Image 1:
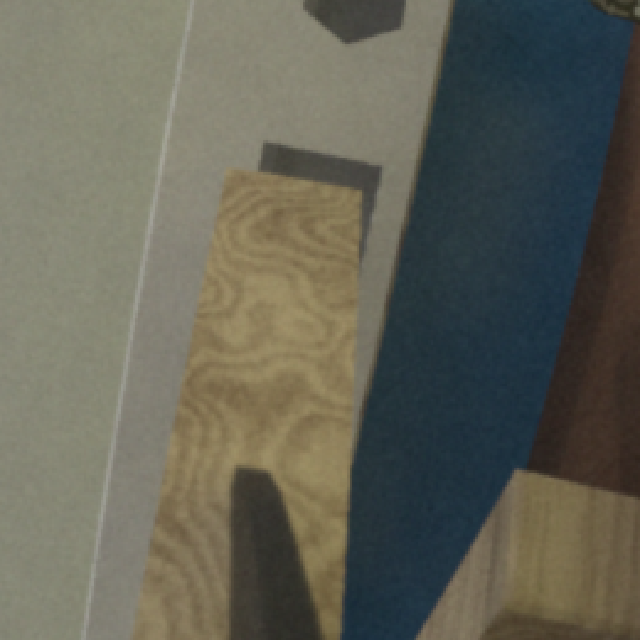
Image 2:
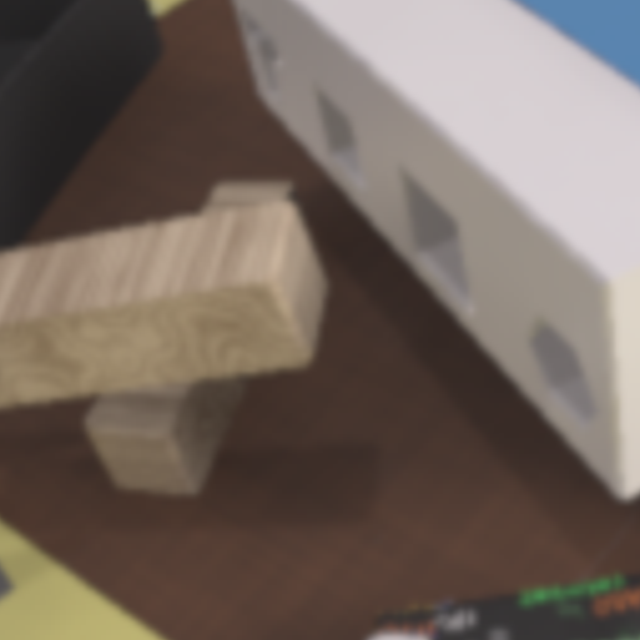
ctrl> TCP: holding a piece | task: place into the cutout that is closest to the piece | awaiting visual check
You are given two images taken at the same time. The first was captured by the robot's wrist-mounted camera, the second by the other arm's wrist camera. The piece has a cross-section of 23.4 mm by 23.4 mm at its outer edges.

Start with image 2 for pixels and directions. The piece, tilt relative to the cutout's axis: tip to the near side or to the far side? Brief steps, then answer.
If it were straight, the piece would be seen about 80° from end-on
It's seen about 109° from end-on
Its back end leans 109 - 80 = 29° to the far side, so its tip points to the near side
Final answer: near side
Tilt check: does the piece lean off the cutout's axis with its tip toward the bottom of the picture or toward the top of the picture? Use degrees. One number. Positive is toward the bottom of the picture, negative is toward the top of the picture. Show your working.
Tip at (303, 281)
50 mm back along its center line: (85, 315)
If it were straight, that would be at (74, 392)
The difference has a component of 67.5 px toward the top of the picture
At about 4.94 px/mm, that's 67.5 / 4.94 = 13.7 mm
Its back end leans asin(13.7 / 50) = 16° that way, so its tip points toward the bottom of the picture
Final answer: 16
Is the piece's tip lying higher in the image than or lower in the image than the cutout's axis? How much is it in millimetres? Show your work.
Tip at (303, 281), cutout at (435, 239)
Gap along the axis ≈ 28.5 mm
Pushed straight in, it lands at (428, 222)
Its miss has a component of 18.2 px toward the top of the picture
Scale that way ≈ 4.89 px/mm
Offset = 18.2 / 4.89 = 3.7 mm
Final answer: higher, 3.7 mm
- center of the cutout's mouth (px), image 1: (311, 212)
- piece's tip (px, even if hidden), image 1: (284, 226)
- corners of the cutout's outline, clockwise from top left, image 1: (263, 141), (384, 166), (358, 283), (240, 258)
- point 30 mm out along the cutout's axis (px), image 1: (302, 218)
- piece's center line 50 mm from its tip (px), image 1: (258, 432)
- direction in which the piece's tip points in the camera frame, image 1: [0.12, -0.80, 0.59]
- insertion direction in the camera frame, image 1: [0.13, -0.34, 0.93]
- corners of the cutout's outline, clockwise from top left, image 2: (398, 162), (457, 221), (474, 317), (417, 255)
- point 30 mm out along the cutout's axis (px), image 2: (304, 301)
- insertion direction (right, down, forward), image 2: [0.85, -0.44, 0.30]
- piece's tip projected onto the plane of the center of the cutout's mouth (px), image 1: (295, 219)
